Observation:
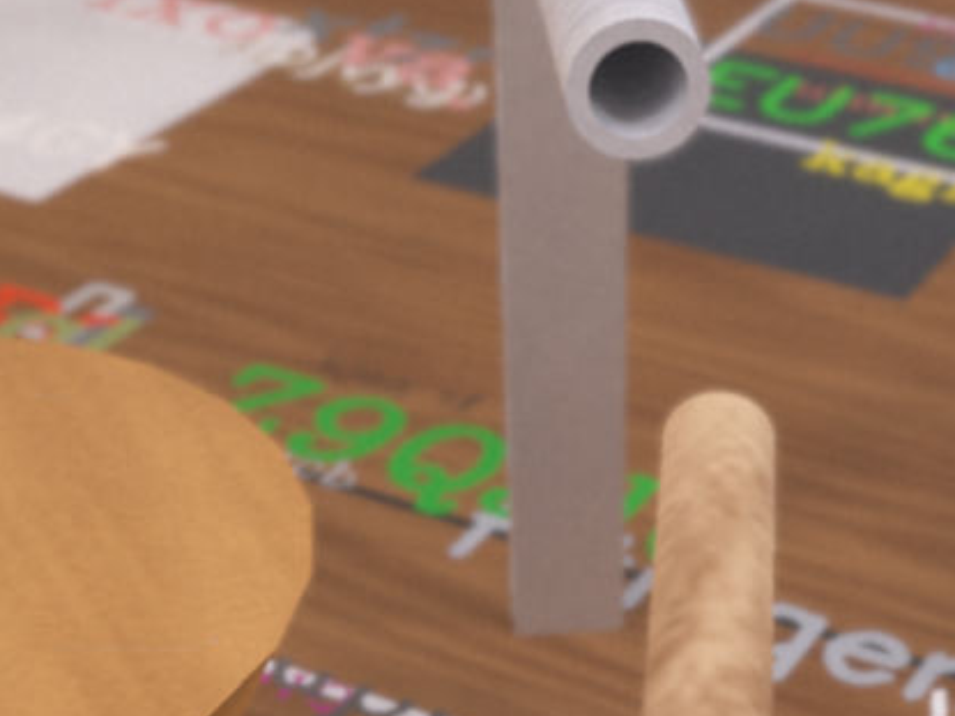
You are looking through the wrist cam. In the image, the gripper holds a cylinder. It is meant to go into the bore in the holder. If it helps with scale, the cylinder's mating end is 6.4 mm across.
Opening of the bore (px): [638, 89]
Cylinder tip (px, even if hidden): [718, 434]
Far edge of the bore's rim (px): [653, 135]
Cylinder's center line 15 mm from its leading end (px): [712, 590]
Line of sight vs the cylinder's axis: 32.9 degrees
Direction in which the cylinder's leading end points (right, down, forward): [0.03, -0.66, 0.75]
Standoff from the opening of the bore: 30.9 mm
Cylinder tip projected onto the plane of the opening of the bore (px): [646, 202]
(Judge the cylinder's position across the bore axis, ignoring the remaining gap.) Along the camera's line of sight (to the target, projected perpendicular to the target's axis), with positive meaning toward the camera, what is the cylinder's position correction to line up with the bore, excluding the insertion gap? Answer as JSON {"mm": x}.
{"mm": 7.8}
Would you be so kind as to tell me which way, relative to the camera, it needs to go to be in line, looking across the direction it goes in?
Toward the camera
